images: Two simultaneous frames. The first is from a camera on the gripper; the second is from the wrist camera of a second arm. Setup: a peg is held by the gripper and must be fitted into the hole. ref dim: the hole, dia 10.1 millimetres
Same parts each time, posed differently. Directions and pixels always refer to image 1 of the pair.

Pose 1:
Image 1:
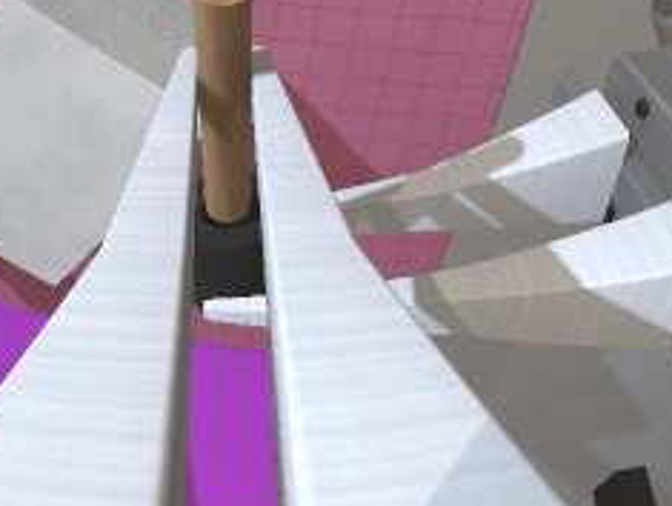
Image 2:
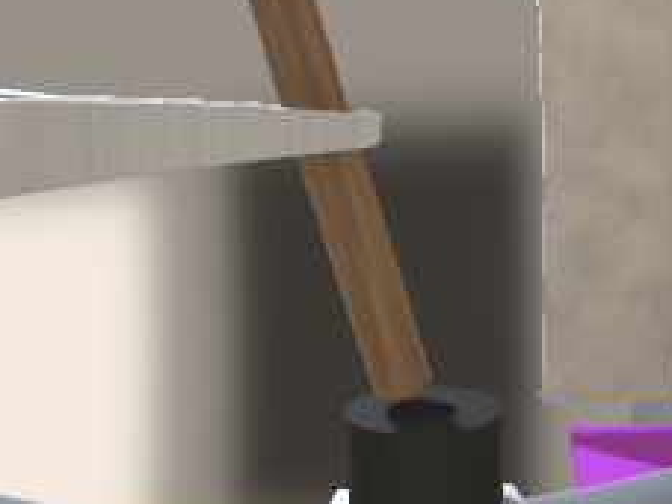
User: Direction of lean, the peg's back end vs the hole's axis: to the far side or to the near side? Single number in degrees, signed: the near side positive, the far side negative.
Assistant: 15.5

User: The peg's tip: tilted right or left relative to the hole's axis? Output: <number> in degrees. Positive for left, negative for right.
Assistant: 4.8

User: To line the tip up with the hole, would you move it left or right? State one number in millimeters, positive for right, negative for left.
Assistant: -0.2

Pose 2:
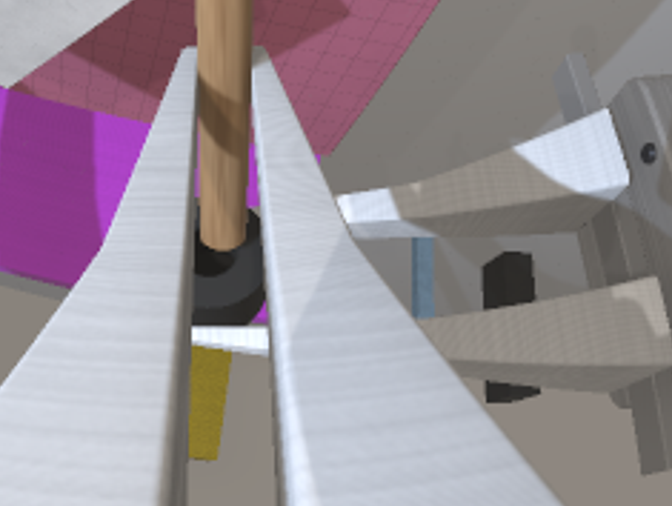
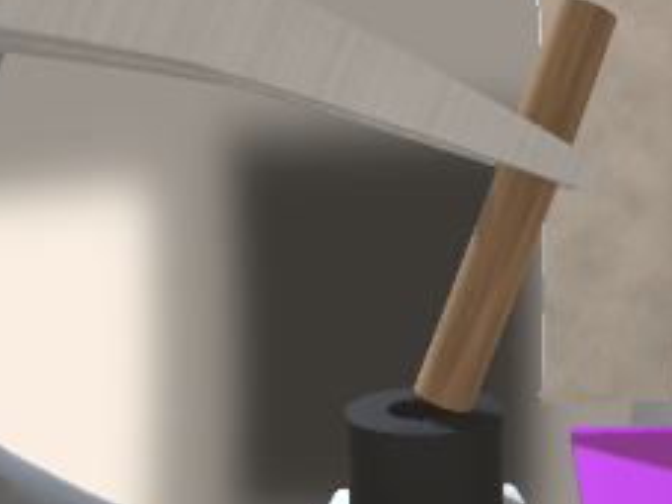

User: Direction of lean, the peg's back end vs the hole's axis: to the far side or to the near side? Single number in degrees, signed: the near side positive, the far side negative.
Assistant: -21.7

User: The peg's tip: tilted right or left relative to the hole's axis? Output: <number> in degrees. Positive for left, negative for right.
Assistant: 3.0

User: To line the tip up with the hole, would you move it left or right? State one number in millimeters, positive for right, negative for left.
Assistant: -2.7

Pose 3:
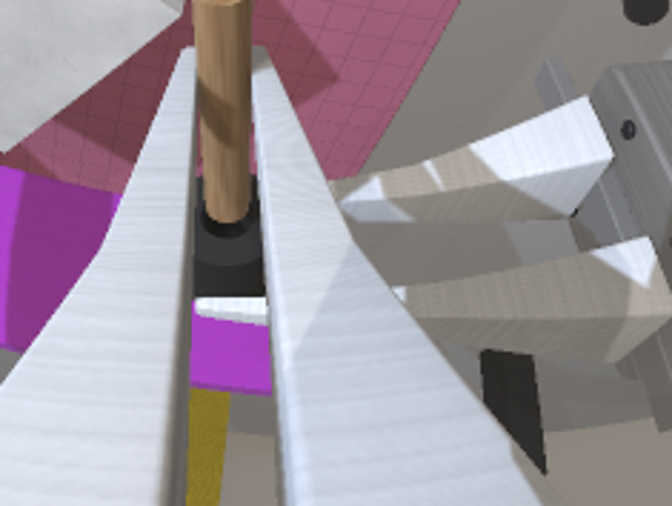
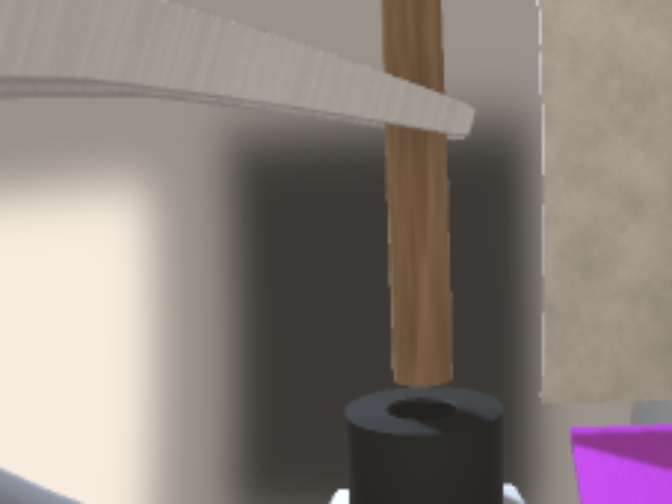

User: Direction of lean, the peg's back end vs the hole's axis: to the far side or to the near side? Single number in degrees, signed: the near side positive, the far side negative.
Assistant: 0.0

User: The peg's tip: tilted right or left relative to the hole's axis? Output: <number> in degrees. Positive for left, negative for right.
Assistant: 0.0

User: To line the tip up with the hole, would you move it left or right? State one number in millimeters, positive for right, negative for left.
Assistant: 0.0

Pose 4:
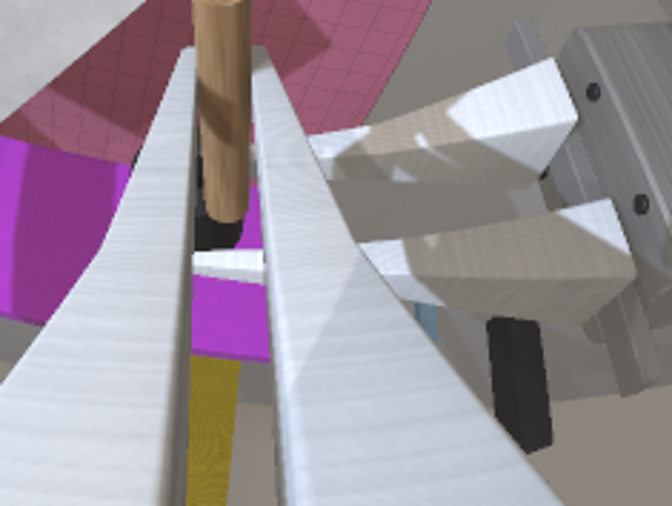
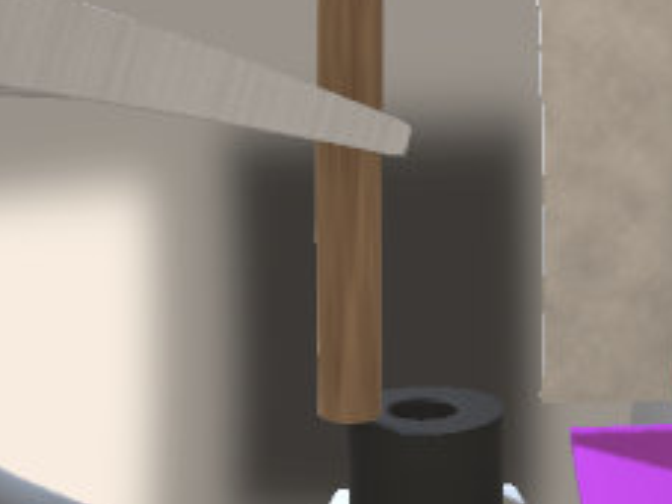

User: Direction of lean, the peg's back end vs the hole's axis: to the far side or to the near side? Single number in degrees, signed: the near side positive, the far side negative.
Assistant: -2.2

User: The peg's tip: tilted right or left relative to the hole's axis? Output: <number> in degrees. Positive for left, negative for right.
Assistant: 1.1

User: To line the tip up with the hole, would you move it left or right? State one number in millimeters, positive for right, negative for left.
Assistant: -7.5

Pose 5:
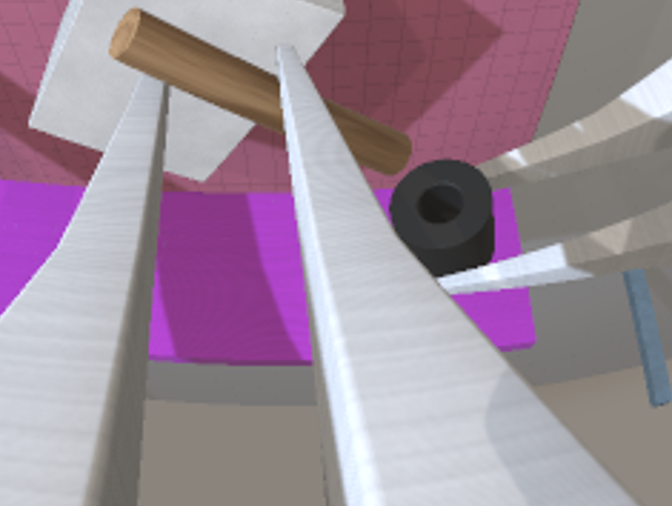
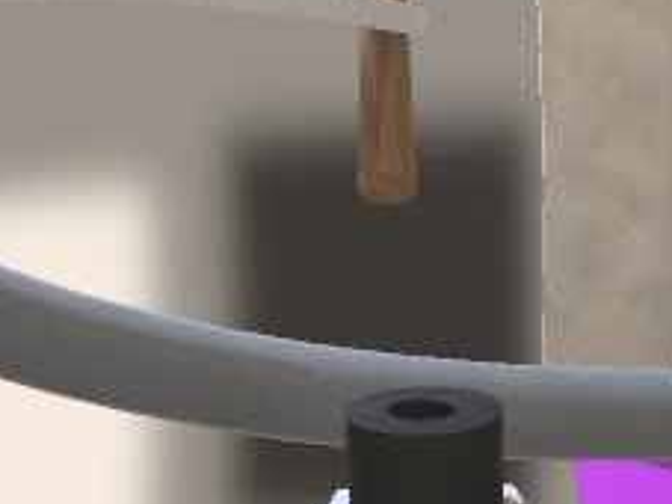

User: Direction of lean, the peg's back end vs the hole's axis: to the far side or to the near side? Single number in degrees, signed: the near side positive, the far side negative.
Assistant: 0.8

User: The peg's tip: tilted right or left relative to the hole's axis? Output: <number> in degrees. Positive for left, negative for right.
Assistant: -34.4

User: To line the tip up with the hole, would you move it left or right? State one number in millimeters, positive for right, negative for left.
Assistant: 6.8
